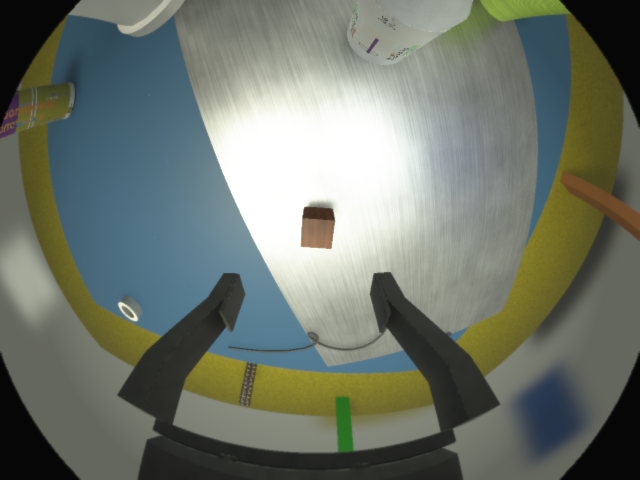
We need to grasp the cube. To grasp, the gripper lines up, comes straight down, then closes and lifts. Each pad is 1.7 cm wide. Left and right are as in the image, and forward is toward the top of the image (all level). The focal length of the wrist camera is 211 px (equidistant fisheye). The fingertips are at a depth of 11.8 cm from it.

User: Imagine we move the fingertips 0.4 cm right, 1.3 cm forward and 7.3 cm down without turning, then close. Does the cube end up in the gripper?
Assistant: Yes.
